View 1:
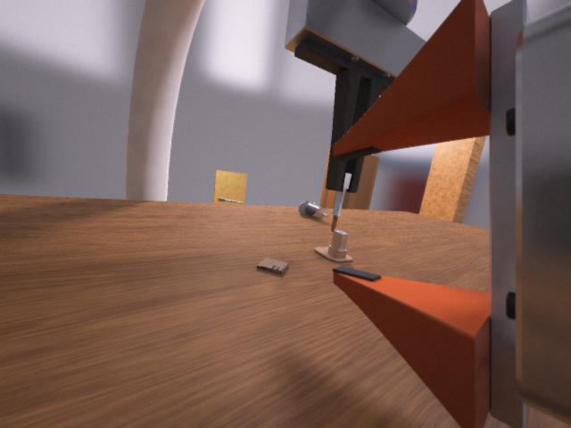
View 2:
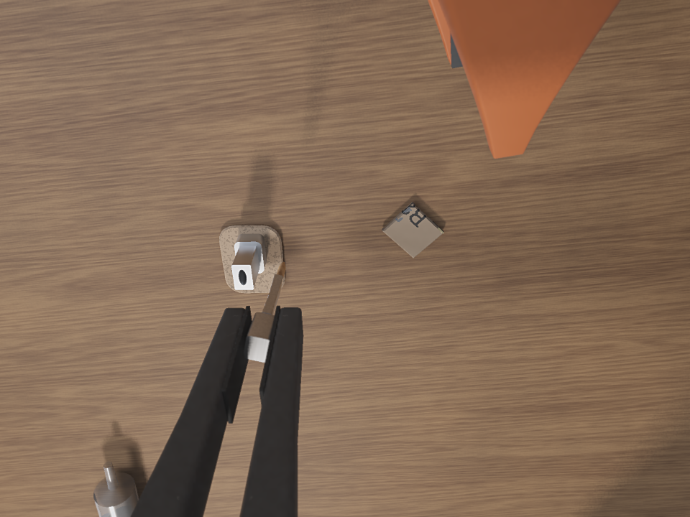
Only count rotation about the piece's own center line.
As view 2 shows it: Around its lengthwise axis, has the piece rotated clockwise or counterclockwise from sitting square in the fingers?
clockwise
